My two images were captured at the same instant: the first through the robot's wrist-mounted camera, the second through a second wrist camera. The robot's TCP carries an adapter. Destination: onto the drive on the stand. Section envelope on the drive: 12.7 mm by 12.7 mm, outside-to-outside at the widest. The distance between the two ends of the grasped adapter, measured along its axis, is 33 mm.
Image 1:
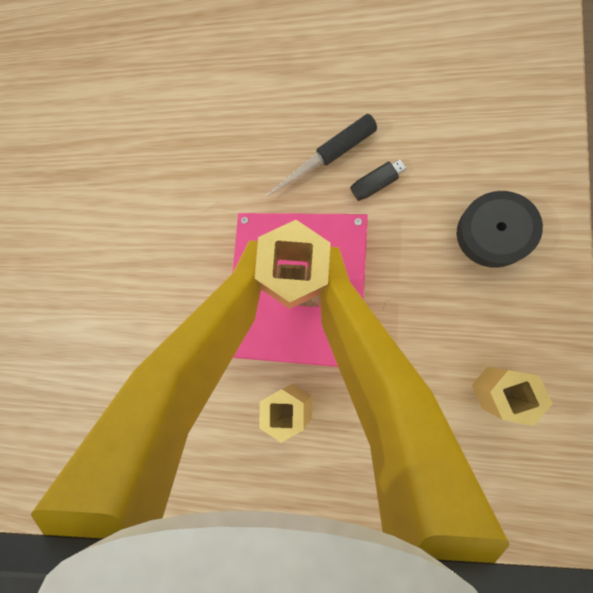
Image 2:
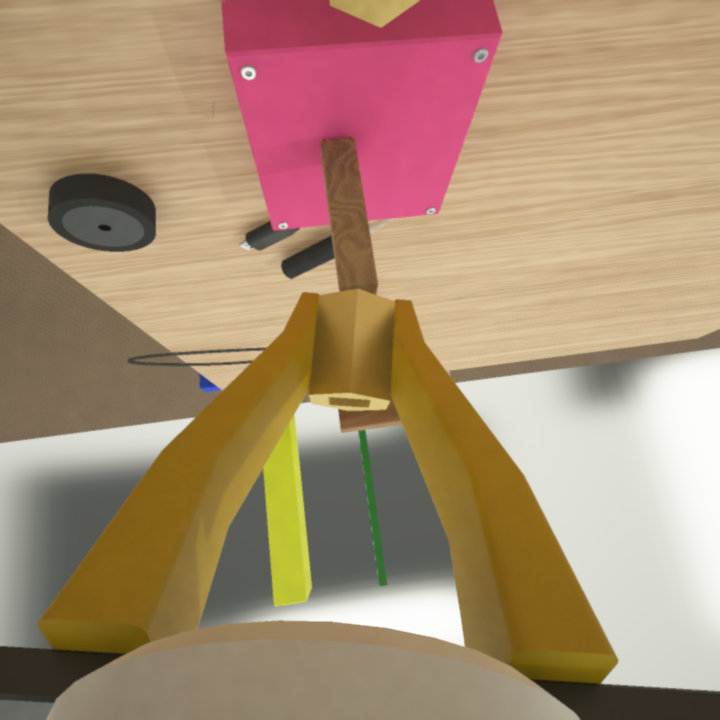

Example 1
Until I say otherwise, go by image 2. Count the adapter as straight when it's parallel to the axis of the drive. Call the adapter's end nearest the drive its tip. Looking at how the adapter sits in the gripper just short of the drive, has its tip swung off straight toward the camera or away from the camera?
Its tip has swung 2° away from the camera.

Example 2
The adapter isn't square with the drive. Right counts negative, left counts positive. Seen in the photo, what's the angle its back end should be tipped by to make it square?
-12°

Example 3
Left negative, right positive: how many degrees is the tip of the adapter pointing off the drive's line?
12°

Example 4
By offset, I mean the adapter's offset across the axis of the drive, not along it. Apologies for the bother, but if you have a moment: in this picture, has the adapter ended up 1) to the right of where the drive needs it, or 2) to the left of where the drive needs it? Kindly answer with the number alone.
2

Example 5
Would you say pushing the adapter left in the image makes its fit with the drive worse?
Yes
